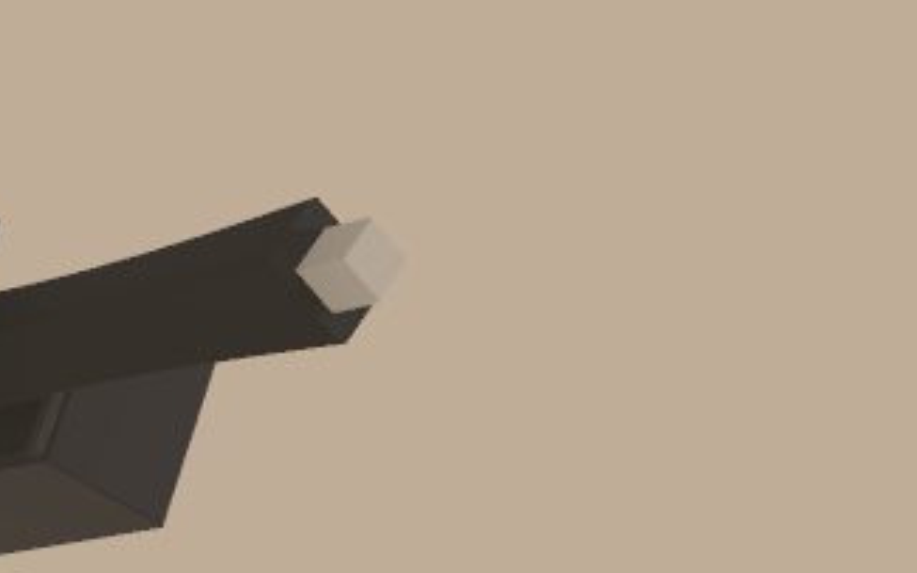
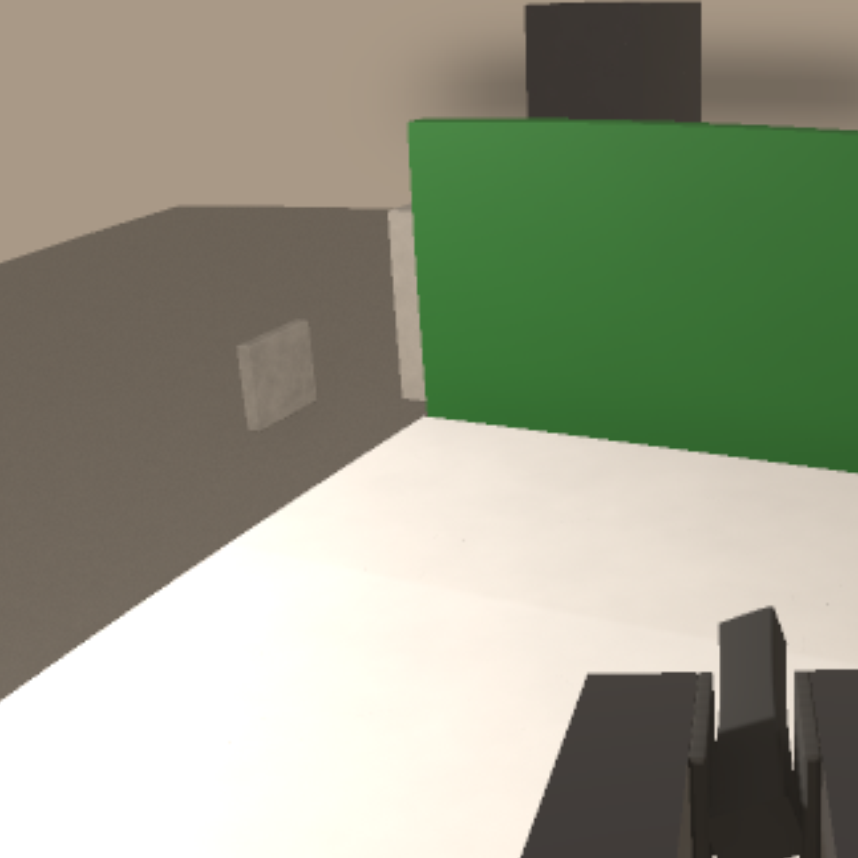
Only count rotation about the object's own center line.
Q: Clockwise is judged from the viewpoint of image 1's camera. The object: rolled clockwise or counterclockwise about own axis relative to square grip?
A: clockwise

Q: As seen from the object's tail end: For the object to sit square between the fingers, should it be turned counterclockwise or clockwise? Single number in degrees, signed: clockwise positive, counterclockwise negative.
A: 18

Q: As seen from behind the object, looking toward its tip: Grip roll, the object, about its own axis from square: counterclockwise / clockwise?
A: counterclockwise

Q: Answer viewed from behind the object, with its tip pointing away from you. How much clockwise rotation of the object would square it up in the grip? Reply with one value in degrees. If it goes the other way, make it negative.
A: 18
